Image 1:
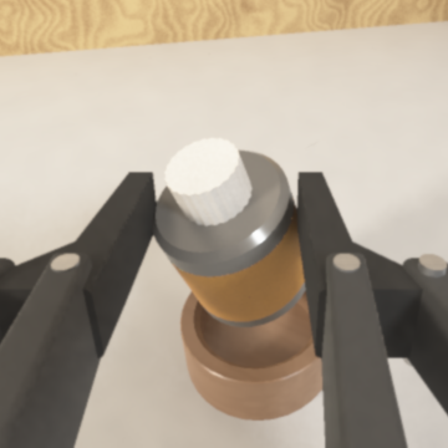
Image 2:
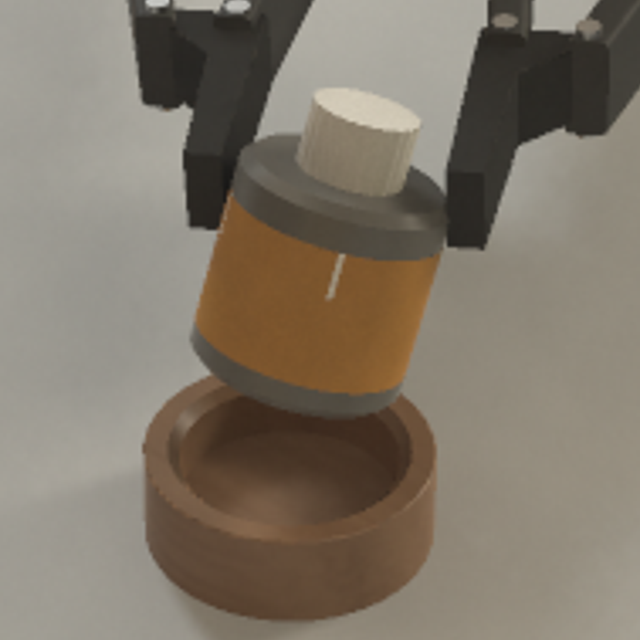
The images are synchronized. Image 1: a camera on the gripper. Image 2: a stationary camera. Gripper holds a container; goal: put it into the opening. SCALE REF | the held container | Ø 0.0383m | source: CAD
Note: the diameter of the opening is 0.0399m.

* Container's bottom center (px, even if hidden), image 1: (254,271)
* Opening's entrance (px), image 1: (257,310)
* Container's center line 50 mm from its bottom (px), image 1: (202,166)
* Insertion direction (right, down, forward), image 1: [0.04, 0.89, 0.45]
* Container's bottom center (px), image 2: (292,372)
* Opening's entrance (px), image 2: (289,447)
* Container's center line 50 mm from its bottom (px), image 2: (366,112)
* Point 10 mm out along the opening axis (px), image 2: (290,402)
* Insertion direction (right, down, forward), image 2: [0.01, 0.85, 0.52]
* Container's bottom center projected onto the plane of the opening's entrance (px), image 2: (291,448)
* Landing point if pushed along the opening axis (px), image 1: (256,309)
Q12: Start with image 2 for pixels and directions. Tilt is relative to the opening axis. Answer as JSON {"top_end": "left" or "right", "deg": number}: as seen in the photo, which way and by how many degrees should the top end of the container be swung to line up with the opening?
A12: {"top_end": "left", "deg": 14}
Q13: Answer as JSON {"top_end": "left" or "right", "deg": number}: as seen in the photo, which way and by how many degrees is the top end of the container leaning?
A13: {"top_end": "right", "deg": 14}
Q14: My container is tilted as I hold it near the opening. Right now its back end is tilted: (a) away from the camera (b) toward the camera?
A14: a
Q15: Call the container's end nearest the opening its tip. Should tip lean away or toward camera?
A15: away
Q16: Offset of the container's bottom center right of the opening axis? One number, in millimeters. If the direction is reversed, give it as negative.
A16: 0.3
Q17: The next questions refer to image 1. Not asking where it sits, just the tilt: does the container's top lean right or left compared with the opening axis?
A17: Left
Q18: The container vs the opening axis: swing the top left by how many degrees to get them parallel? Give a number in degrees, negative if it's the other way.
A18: -13
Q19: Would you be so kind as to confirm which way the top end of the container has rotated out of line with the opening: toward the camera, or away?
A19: Toward
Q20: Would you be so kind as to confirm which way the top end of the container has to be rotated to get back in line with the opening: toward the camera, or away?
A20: Away
